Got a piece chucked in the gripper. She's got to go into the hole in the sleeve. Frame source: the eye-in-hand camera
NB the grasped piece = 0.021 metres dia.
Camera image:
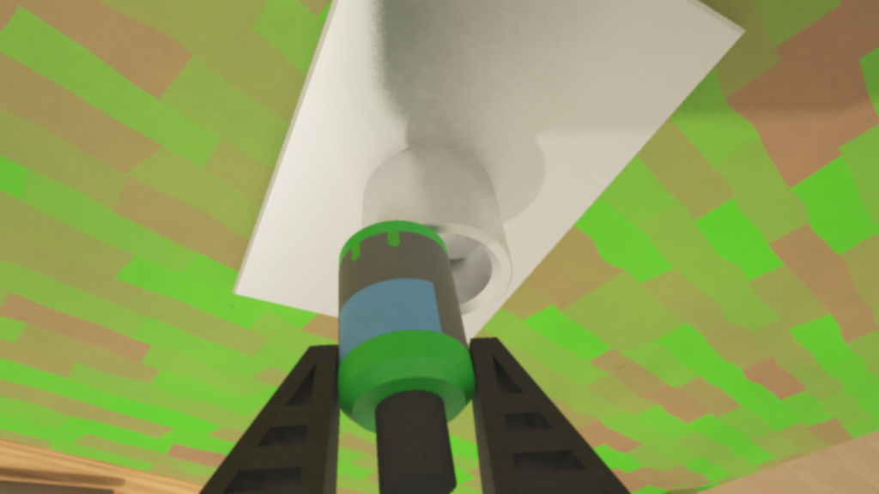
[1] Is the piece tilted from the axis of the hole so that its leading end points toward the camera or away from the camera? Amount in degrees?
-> away, 1°

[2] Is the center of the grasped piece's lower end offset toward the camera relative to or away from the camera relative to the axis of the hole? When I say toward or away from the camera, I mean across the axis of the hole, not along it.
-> toward

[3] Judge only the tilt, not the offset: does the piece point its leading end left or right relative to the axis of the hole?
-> left
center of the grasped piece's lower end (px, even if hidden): (393,254)
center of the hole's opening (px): (436,280)
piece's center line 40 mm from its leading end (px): (414,452)
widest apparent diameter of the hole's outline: 114 px
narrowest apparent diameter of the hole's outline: 75 px
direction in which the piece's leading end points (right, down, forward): [-0.14, -0.69, 0.71]
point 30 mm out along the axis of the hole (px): (448,409)
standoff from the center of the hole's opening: 2.7 mm
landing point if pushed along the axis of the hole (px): (393,244)
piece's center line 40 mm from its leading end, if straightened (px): (396,456)
